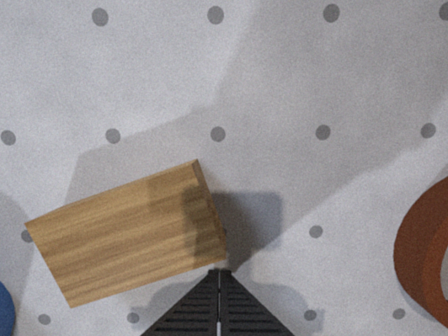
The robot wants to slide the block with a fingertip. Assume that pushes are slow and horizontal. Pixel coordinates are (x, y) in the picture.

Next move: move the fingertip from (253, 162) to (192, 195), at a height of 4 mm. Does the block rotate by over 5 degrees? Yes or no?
No

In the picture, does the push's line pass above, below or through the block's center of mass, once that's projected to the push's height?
Through it

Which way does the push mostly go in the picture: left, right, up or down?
left
